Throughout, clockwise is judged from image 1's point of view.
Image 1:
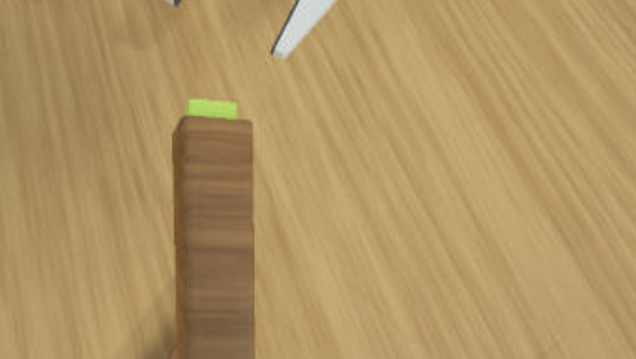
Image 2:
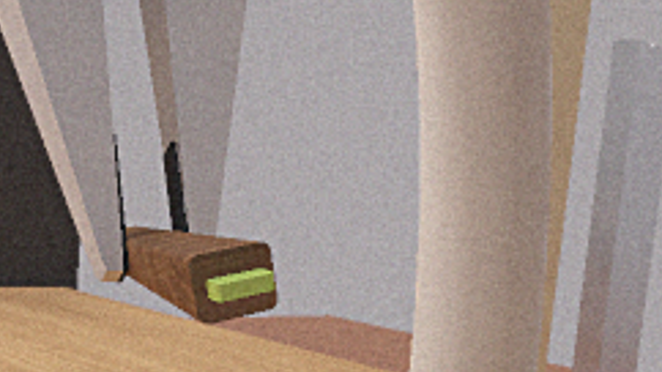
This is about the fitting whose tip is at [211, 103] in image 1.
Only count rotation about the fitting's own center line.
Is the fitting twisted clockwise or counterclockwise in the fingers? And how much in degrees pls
clockwise, 14°

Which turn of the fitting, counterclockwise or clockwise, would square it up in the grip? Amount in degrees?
counterclockwise, 14°
